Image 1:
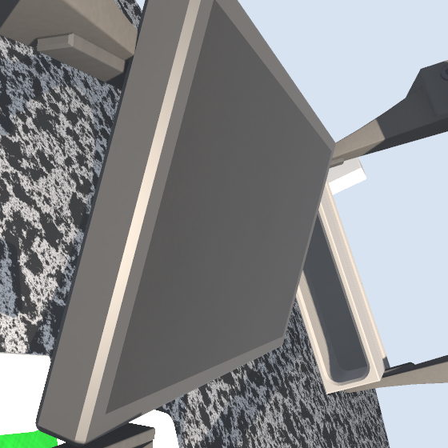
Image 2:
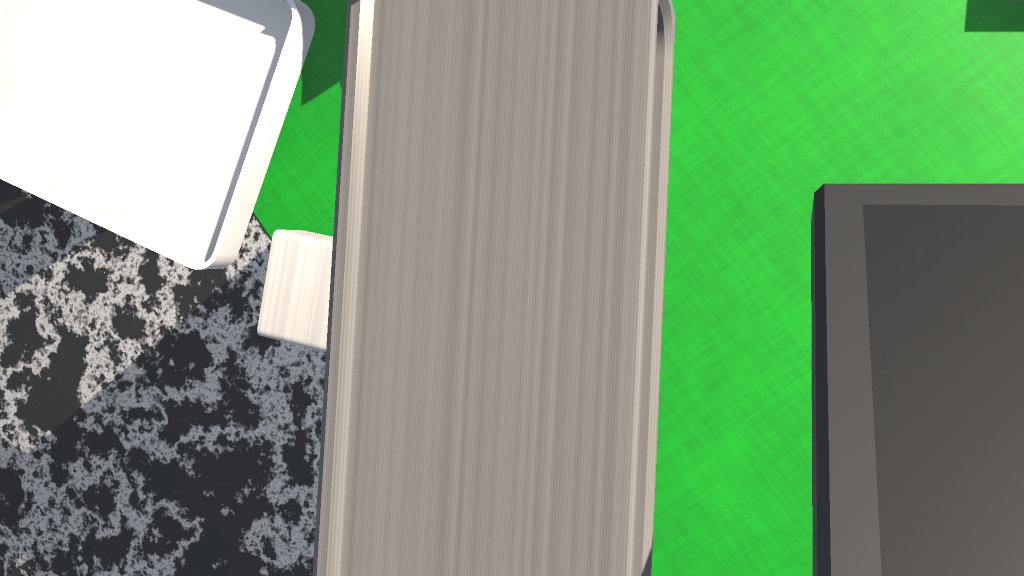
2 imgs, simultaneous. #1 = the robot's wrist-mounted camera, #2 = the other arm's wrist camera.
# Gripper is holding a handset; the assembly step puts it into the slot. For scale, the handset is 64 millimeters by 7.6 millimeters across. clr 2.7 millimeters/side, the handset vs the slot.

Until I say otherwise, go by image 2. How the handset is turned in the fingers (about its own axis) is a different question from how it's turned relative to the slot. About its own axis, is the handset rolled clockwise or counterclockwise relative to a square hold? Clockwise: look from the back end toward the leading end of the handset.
clockwise

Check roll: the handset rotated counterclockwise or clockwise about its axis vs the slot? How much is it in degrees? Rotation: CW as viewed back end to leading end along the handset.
clockwise, 33 degrees

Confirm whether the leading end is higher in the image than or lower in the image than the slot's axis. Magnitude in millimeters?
lower, 10.5 mm

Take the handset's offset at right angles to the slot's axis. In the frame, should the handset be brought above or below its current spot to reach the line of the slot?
Above
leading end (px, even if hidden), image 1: [297, 241]
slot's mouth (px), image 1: [315, 274]
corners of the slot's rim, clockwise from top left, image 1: [265, 181], [302, 168], [370, 375], [330, 385]
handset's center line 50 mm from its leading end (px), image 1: [258, 231]
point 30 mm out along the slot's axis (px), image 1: [299, 274]
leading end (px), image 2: [814, 447]
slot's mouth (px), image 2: [653, 331]
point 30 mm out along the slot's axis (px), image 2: [974, 348]
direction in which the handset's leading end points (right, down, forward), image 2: [-0.96, -0.04, 0.29]
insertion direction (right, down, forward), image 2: [-0.96, -0.04, 0.29]
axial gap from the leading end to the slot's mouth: 16.1 mm
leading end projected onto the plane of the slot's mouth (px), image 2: [648, 433]
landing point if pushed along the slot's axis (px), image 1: [306, 243]

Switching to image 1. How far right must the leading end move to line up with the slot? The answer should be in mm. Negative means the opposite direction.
+2.9
